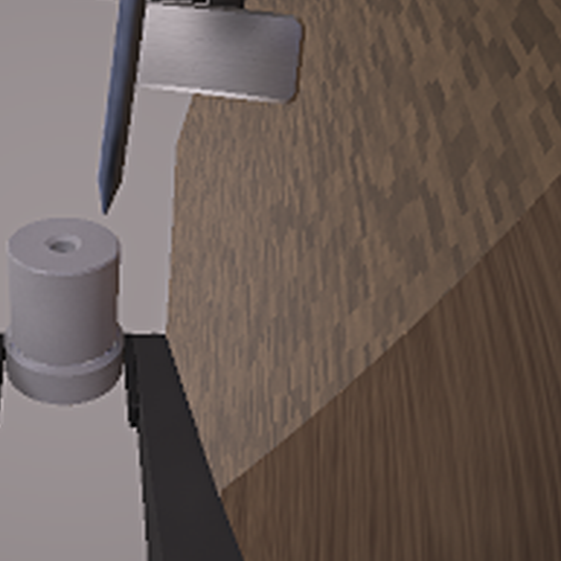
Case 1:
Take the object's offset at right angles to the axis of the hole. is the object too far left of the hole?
no
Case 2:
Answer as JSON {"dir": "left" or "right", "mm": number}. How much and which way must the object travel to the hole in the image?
{"dir": "left", "mm": 6.6}
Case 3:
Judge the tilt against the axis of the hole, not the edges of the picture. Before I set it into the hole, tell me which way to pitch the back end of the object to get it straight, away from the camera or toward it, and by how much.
Toward the camera by 5°
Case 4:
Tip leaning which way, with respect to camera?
Toward the camera.
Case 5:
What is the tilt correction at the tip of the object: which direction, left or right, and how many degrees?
Right, 6°
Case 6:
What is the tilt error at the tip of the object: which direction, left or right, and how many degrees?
Left, 6°
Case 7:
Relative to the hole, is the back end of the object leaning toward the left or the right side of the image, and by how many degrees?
Toward the right side, 6 degrees
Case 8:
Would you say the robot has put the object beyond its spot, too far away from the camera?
No
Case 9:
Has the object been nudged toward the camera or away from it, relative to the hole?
Toward it
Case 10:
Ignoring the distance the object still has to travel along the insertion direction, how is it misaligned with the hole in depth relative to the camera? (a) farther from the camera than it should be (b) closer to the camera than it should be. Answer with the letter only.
b
